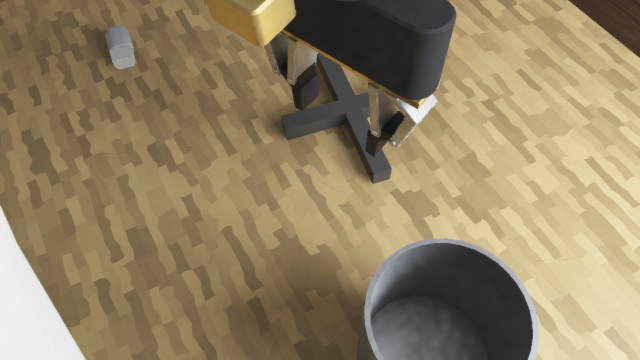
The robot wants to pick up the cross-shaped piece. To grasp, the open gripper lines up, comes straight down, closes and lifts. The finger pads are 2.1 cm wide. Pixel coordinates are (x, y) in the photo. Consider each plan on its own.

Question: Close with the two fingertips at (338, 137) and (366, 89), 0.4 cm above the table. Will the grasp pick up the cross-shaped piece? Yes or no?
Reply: Yes

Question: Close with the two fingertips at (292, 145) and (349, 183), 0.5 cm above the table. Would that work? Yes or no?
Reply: No
